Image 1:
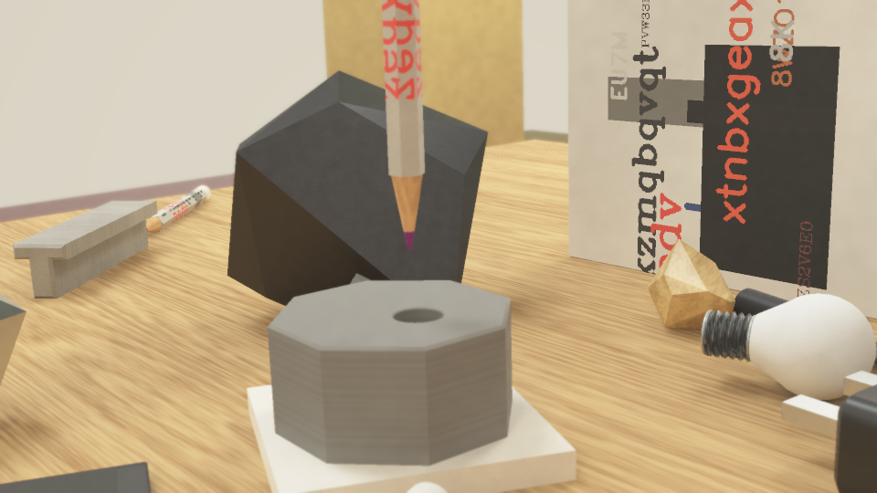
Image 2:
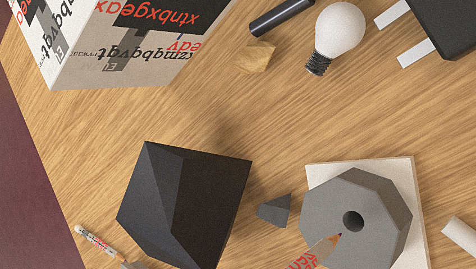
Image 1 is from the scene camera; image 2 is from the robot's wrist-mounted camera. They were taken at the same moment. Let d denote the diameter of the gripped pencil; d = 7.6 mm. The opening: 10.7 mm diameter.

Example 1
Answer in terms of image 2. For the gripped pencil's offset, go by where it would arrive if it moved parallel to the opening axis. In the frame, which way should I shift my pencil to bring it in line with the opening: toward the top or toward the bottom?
top

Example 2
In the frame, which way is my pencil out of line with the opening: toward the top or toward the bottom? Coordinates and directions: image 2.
bottom
